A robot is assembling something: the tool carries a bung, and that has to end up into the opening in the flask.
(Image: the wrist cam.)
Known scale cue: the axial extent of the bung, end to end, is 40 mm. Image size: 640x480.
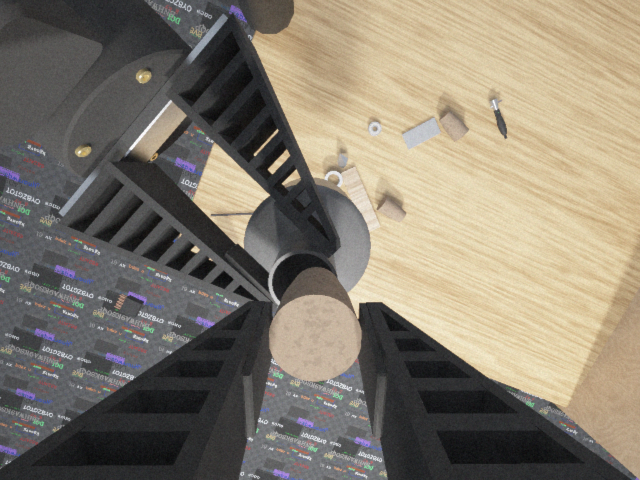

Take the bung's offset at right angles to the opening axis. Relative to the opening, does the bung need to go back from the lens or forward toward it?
Forward toward the lens, 2.4 mm.
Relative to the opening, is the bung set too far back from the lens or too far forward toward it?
Too far back from the lens, 2.4 mm.
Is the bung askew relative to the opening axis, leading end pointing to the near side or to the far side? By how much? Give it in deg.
far side, 4 degrees
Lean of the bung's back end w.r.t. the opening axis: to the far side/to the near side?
near side
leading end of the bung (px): (316, 290)
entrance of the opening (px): (303, 283)
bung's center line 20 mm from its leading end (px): (315, 310)
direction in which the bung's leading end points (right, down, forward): [-0.02, -0.18, 0.98]
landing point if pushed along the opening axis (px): (316, 289)
